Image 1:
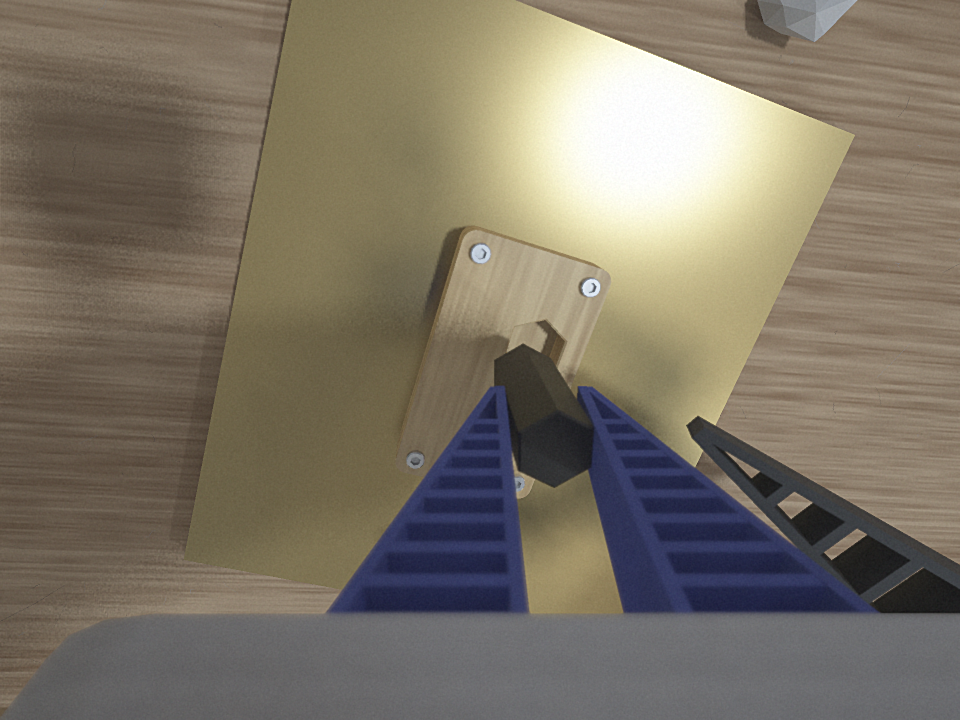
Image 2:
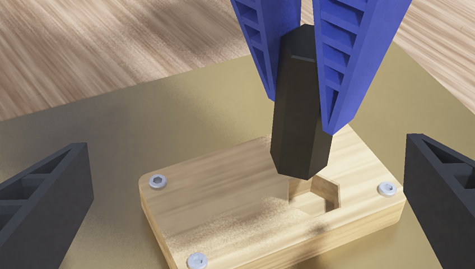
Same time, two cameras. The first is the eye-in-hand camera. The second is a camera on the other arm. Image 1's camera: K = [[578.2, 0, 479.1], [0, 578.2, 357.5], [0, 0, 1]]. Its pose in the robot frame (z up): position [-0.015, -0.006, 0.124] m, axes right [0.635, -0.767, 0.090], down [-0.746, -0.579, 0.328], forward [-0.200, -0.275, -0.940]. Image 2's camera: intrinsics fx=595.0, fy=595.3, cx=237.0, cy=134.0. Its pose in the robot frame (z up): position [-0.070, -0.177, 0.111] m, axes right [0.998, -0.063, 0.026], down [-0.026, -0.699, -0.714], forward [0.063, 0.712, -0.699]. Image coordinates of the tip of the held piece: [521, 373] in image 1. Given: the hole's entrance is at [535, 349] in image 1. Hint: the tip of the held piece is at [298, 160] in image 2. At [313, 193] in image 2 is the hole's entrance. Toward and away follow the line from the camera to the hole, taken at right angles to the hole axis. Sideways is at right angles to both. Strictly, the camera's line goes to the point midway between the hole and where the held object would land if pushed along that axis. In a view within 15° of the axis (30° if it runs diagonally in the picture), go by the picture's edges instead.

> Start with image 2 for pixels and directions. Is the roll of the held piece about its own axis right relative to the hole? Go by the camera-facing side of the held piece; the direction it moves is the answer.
yes
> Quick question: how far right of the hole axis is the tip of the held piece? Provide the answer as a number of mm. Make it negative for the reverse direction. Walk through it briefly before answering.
Leading end at [298, 160], hole at [313, 193]
Gap along the axis ≈ 12.2 mm
Pushed straight in, it lands at [294, 187]
Its miss has a component of 20.2 px left
Scale that way ≈ 3.28 px/mm
Offset = 20.2 / 3.28 = 6.2 mm
Answer: -6.2
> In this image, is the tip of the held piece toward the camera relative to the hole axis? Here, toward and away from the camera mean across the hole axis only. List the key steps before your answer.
Image 2: leading end at [298, 160], hole at [313, 193]
Image 1: leading end at [521, 373], hole at [535, 349]
Let g be the gap along the axis, d the offset away from image 2's camera, and s the offset to the right in image 2
s ≈ -6.2 mm
In image 2 it looks 8.7 mm out along the axis: 0.65 g + 0.76 d + 0.02 s = 8.7
In image 1 it looks 3.9 mm out along the axis: 0.36 g - 0.93 d - 0.09 s = 3.9
Solving: g = 12.2 mm, d = 1.1 mm
Answer: no
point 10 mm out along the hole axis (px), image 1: [542, 361]
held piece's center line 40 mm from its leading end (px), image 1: [554, 445]
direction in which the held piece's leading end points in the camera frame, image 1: [-0.09, -0.33, 0.94]
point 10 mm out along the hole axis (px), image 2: [317, 171]
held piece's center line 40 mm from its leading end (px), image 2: [313, 49]
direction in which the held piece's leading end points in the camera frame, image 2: [-0.03, 0.71, 0.70]
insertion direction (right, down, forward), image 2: [-0.03, 0.71, 0.70]
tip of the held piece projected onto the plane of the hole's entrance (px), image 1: [515, 358]
